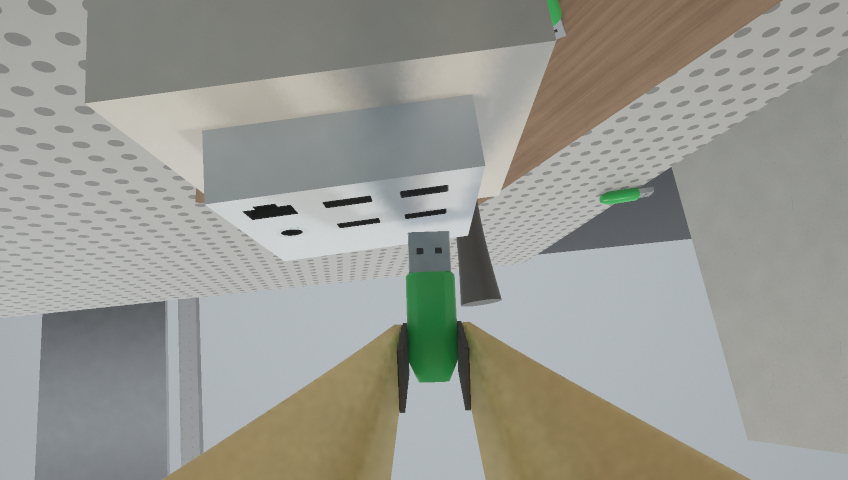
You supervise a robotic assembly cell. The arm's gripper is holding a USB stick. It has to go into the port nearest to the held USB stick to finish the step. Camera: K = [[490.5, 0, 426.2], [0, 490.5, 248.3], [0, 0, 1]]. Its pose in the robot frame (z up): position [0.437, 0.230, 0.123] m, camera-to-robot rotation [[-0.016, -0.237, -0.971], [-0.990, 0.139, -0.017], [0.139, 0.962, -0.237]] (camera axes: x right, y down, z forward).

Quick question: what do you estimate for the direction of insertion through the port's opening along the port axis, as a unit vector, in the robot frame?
[0.00, 0.00, -1.00]

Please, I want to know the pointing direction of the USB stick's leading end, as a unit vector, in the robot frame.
[0.04, -0.10, -0.99]

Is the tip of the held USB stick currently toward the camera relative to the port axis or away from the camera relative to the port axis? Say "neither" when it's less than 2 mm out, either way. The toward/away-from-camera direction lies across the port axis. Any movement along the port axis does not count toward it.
neither

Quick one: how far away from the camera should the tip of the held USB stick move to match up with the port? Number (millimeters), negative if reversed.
1

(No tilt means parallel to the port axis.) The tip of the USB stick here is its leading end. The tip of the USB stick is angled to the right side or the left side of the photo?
It is angled to the right side.

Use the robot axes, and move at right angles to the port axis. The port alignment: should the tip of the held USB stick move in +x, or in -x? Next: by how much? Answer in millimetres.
-x, 1 mm

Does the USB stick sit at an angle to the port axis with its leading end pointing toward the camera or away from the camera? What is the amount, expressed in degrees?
Toward, 2°

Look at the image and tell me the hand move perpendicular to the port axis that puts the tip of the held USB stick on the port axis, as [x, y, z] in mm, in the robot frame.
[-1.0, 0.0, 0.0]

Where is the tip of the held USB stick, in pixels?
(428, 233)

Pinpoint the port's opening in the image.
(425, 213)

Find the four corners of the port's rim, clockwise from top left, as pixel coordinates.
(404, 214), (446, 208), (446, 213), (405, 219)

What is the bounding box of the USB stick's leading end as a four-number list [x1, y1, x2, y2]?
[407, 230, 449, 235]

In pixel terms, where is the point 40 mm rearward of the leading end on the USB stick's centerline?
(433, 374)

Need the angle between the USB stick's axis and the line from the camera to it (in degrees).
77°

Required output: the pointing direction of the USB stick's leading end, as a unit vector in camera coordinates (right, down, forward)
[-0.04, -0.98, 0.19]

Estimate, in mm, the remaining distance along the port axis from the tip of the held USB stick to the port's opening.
6 mm

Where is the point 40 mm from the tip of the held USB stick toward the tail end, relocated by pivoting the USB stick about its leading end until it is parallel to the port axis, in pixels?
(449, 373)

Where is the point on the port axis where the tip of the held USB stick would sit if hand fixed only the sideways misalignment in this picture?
(428, 234)

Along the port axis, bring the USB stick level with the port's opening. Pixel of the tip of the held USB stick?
(425, 212)
